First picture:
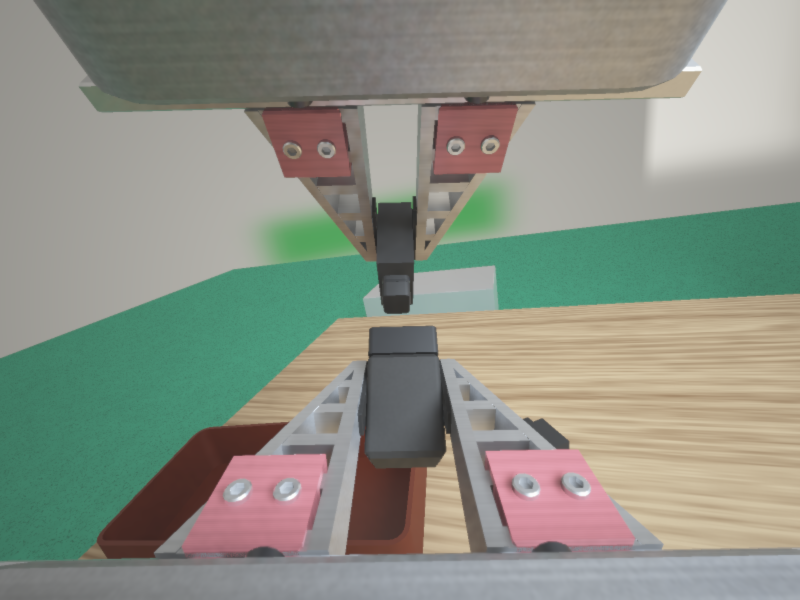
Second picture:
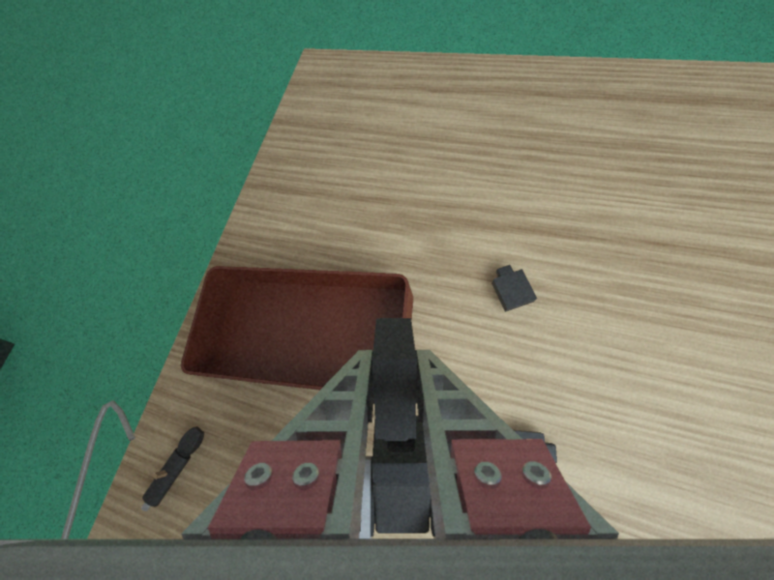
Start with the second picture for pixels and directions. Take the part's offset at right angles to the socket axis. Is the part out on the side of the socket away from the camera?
No
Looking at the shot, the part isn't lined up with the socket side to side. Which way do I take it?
Right
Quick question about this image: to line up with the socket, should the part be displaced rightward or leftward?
It should be displaced rightward.
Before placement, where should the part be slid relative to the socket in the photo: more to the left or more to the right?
It should be slid more to the right.
